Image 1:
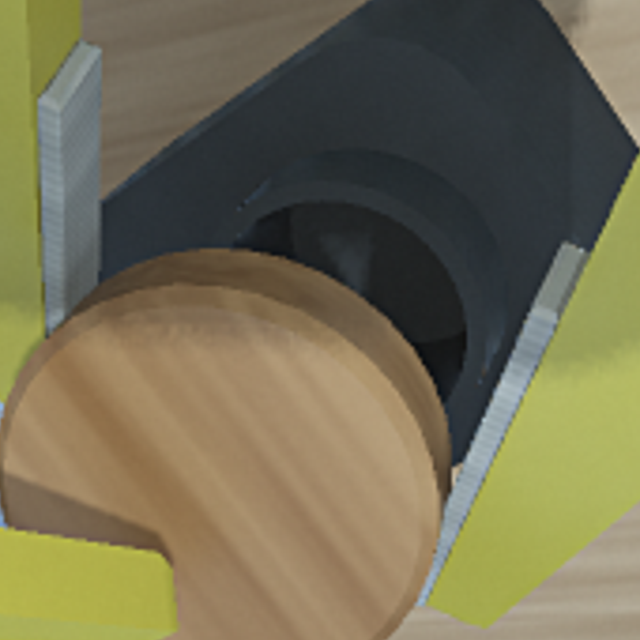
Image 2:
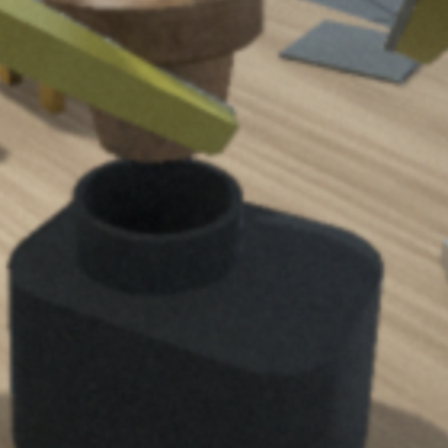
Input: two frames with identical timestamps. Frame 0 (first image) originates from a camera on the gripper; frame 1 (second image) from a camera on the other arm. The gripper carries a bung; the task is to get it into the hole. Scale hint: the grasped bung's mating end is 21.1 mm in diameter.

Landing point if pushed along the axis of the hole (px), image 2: (158, 199)
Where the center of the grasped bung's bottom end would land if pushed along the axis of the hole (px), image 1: (317, 319)
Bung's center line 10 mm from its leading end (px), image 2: (156, 67)
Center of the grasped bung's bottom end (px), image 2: (160, 136)
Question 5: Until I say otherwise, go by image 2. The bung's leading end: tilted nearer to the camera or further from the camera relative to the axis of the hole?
Nearer
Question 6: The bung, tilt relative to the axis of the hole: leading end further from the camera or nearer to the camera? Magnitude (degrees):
5 deg nearer
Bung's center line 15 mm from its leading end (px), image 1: (234, 453)
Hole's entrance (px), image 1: (334, 327)
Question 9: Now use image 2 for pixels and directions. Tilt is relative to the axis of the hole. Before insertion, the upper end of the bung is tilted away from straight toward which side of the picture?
Left
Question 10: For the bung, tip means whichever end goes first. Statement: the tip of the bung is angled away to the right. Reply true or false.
true
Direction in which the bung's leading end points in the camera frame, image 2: [0.03, 0.98, 0.21]
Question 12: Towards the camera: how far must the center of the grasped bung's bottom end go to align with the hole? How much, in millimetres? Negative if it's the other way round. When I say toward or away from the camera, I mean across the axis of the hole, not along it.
-2
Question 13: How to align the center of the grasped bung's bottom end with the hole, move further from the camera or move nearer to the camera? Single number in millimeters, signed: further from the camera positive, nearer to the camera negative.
2
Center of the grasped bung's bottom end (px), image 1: (280, 367)
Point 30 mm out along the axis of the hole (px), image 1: (205, 502)
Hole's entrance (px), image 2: (158, 193)
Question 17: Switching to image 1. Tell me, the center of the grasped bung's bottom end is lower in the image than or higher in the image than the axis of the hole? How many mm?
0 mm
